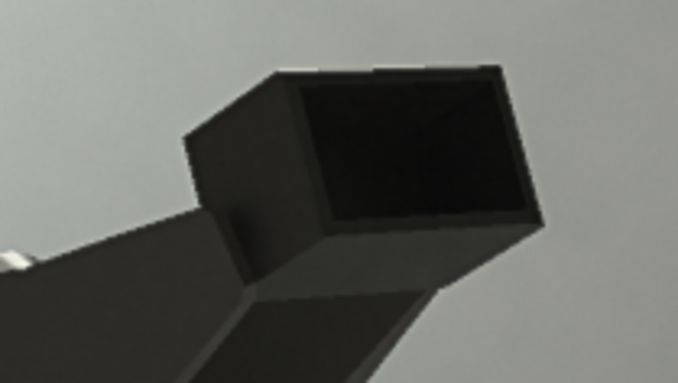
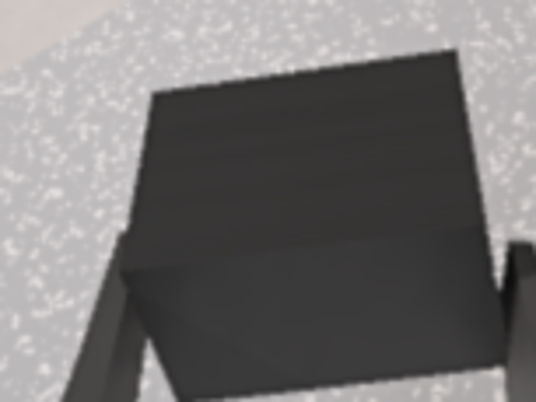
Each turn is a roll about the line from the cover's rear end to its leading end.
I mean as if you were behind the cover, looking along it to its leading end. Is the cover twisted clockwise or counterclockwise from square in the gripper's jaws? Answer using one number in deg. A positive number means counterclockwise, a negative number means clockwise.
+11
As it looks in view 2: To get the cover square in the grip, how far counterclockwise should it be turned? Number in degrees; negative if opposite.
-11
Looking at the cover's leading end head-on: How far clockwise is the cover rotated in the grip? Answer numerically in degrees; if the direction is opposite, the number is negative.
+11
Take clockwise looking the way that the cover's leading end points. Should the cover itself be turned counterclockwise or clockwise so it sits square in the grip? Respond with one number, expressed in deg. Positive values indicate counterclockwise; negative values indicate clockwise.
-11
